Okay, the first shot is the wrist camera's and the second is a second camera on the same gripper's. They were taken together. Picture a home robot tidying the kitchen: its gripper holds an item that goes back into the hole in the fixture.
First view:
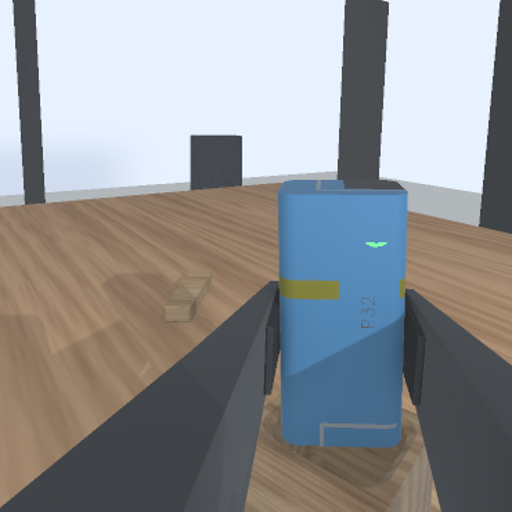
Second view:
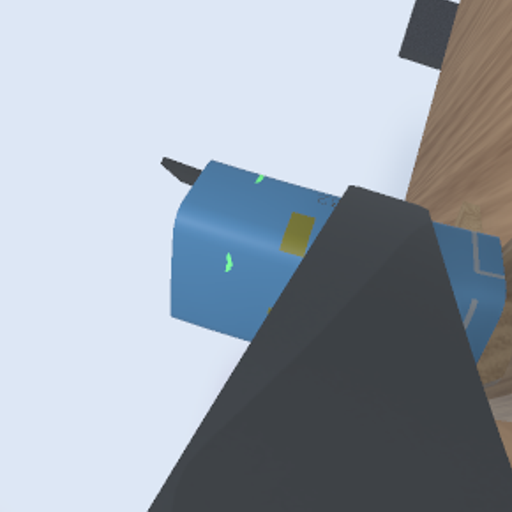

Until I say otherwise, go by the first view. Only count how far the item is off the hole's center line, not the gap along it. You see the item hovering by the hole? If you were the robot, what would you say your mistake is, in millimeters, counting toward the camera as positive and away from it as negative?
-2.0 mm

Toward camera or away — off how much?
2.0 mm away from the camera.

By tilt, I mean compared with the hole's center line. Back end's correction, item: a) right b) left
a

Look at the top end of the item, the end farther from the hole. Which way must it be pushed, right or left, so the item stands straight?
Right

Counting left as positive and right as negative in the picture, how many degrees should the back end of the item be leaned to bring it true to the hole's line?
-2°

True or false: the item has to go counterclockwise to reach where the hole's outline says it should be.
False.
